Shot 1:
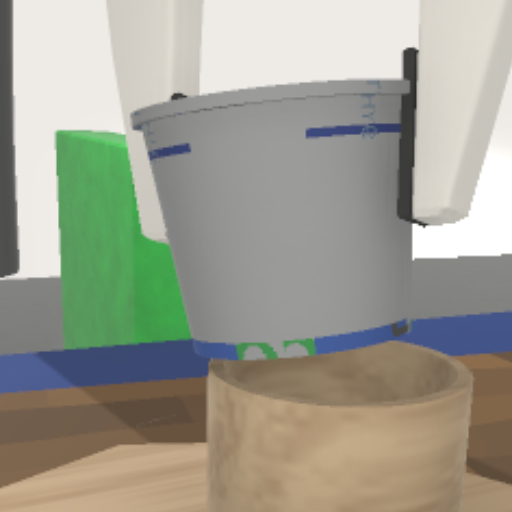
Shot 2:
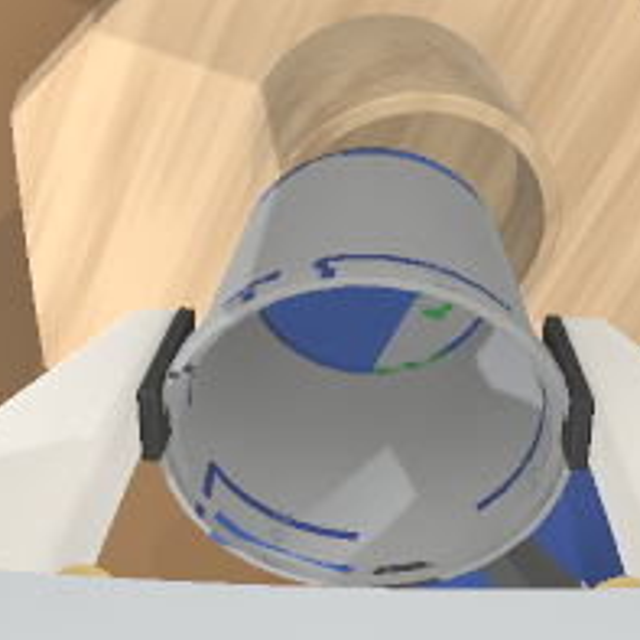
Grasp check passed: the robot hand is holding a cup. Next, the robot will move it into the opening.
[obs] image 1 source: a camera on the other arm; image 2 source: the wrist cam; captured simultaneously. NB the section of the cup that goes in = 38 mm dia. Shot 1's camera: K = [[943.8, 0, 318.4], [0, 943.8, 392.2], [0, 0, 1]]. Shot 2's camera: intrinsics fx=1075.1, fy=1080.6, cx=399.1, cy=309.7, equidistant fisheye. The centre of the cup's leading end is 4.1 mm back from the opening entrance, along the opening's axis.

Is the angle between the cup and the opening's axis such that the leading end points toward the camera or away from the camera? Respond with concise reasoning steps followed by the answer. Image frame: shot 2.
Leading end at [371, 264]
30 mm back along its center line: [366, 398]
If it were straight, that would be at [409, 397]
The difference has a component of 10.3 px toward the camera
At about 6.14 px/mm, that's 10.3 / 6.14 = 1.7 mm
Its tail end leans asin(1.7 / 30) = 3° that way, so its leading end points away from the camera
Final answer: Away
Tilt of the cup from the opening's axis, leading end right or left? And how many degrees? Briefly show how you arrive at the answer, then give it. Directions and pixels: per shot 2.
Leading end at [371, 264]
30 mm back along its center line: [366, 398]
If it were straight, that would be at [409, 397]
The difference has a component of 40.3 px left
At about 8.14 px/mm, that's 40.3 / 8.14 = 5.0 mm
Its tail end leans asin(5.0 / 30) = 10° that way, so its leading end points right
Final answer: Right, 10 degrees
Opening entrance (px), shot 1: [340, 366]
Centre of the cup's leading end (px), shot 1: [303, 338]
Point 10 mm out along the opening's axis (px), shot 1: [343, 310]
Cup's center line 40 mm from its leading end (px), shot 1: [277, 102]
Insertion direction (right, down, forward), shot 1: [-0.04, 0.95, 0.30]
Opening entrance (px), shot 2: [413, 236]
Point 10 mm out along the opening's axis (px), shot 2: [426, 273]
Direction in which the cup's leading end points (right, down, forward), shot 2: [0.00, -0.58, 0.82]
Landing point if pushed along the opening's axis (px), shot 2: [367, 249]
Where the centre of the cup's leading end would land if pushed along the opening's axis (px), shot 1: [302, 360]
